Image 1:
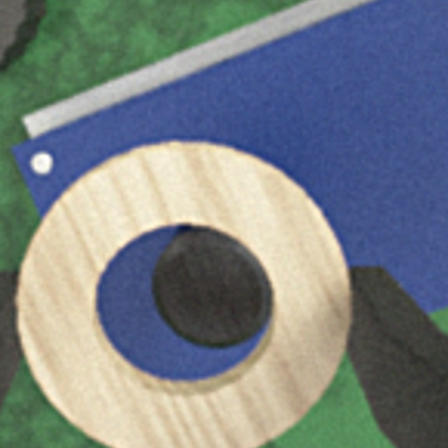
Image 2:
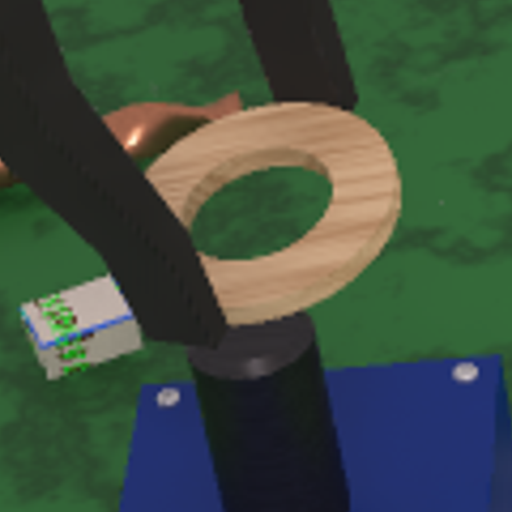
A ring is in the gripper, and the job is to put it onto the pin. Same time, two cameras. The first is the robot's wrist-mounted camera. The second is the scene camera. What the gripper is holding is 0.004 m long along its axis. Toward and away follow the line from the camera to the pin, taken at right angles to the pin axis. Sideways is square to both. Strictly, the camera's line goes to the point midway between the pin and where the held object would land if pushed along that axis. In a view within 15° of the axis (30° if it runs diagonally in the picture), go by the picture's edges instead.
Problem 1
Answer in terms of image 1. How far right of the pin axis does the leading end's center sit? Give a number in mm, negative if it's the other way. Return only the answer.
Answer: -3.2
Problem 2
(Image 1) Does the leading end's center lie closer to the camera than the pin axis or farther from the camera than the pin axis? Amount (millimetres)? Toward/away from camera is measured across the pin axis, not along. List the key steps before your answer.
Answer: Image 1: leading end at (184, 299), pin at (211, 293)
Image 2: leading end at (263, 222), pin at (248, 328)
Let g be the gap along the axis, d the offset away from image 1's camera, and s the offset to the right in image 1
s ≈ -3.2 mm
In image 1 it looks 2.3 mm out along the axis: 0.37 g + 0.93 d + 0.03 s = 2.3
In image 2 it looks 15.6 mm out along the axis: 0.81 g + 0.5 d - 0.3 s = 15.6
Solving: g = 21.8 mm, d = -6.1 mm
=> 6.1 mm closer
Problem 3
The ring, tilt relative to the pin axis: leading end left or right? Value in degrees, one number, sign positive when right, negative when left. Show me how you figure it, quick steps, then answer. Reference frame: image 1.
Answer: Leading end at (184, 299)
10 mm back along its center line: (184, 330)
If it were straight, that would be at (170, 327)
The difference has a component of 14.1 px right
At about 7.95 px/mm, that's 14.1 / 7.95 = 1.8 mm
Its rear end leans asin(1.8 / 10) = 10° that way, so its leading end points left
=> -10
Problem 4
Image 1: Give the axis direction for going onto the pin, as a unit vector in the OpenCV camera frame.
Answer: [0.18, -0.16, 0.97]
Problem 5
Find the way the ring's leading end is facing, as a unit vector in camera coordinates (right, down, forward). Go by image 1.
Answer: [0.00, -0.19, 0.98]
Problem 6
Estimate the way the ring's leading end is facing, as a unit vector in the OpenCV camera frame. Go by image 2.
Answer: [0.31, 0.67, 0.67]
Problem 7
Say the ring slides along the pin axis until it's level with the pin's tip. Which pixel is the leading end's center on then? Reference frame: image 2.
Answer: (287, 333)
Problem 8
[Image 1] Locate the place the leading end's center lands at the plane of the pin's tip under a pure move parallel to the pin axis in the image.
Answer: (208, 252)
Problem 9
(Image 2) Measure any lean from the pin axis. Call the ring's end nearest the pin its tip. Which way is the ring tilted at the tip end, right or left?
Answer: Right
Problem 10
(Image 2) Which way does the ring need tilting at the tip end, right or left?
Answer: Left
